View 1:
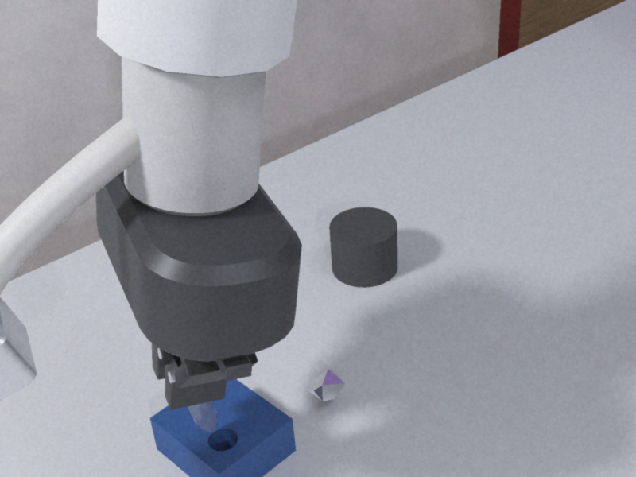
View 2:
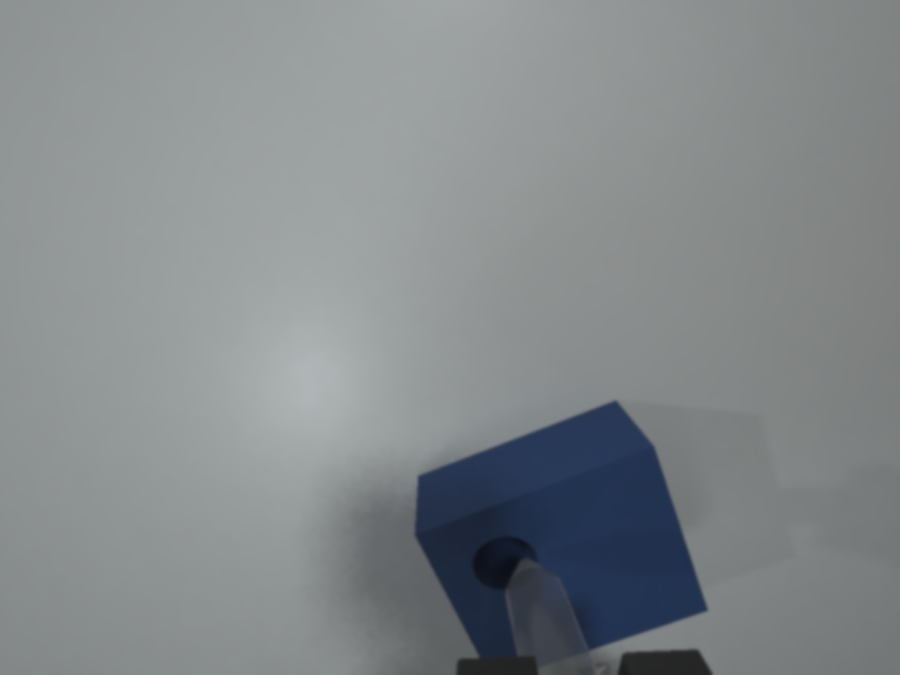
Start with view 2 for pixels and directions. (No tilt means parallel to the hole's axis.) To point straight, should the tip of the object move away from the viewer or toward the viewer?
toward
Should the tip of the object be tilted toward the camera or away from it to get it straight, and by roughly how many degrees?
Toward the camera, 10°
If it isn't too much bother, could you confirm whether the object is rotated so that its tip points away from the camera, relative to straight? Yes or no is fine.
Yes
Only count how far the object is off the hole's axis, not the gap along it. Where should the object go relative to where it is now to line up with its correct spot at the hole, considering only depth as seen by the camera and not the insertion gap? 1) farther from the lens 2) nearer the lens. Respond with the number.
1
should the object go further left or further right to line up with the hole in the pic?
further left
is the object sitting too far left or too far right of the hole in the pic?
too far right
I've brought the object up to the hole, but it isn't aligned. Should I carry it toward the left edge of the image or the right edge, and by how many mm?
The left edge, 4.0 mm
